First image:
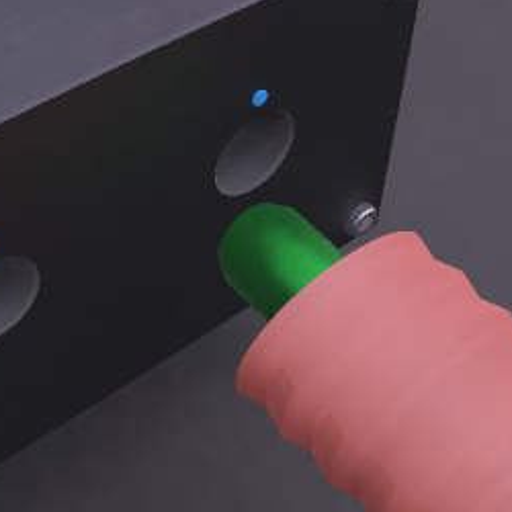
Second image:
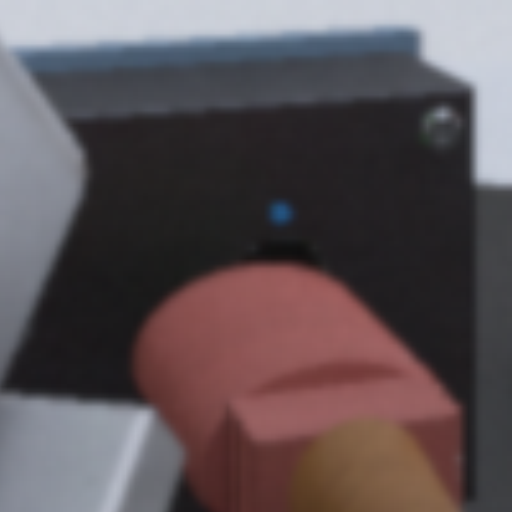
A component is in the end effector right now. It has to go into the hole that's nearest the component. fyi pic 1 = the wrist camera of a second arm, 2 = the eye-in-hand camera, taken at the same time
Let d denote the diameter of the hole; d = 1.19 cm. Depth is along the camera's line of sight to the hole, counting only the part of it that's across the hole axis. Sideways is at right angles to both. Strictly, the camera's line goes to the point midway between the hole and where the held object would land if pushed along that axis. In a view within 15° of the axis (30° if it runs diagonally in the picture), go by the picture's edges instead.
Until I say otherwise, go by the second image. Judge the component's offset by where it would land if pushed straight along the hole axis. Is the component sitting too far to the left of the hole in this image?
Yes

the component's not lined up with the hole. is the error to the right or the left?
to the left
